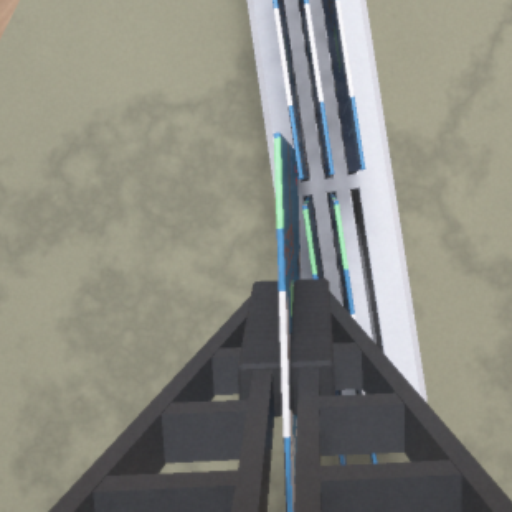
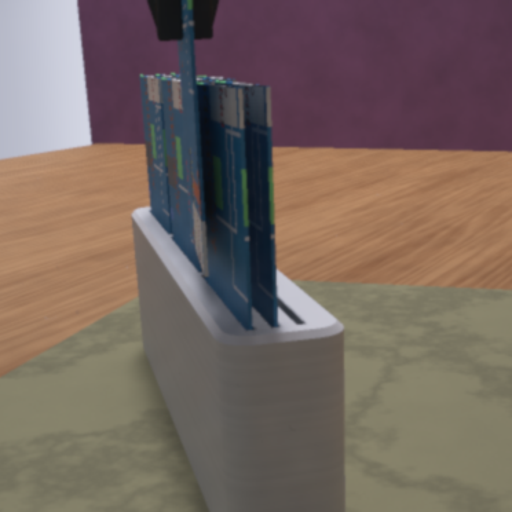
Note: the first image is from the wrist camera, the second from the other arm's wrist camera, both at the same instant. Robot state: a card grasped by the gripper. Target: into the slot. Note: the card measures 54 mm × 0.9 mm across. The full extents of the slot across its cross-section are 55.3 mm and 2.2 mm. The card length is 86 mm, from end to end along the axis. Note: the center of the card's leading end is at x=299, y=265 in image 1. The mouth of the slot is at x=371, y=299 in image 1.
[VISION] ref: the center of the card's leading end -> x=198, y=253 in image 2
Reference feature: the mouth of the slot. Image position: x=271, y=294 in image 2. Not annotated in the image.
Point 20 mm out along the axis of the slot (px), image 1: x=377, y=312
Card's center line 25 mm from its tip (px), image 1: x=296, y=279
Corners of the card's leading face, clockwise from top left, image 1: x=293, y=157, x=297, y=157, x=304, y=375, x=300, y=376
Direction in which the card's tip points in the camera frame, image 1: [-0.02, 0.07, 1.00]
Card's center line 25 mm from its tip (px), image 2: x=192, y=154
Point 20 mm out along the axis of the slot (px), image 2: x=268, y=216
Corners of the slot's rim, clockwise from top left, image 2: x=242, y=271, x=250, y=270, x=306, y=323, x=297, y=324
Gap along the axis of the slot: 9.8 mm
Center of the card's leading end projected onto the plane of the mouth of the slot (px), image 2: x=200, y=289
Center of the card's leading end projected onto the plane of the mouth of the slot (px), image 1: x=299, y=261
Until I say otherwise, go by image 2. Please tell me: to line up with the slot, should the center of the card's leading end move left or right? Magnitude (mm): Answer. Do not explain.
18.2 mm right
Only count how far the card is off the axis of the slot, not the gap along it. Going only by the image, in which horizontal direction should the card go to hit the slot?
Rightward
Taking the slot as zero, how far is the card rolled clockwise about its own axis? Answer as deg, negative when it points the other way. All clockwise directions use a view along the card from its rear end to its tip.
6
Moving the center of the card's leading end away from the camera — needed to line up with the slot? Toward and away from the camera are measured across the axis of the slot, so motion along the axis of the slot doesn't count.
No
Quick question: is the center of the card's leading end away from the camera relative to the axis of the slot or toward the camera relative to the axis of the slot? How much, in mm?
8.3 mm away
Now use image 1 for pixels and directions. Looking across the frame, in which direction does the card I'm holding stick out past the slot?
To the left.
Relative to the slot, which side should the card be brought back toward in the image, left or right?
Right
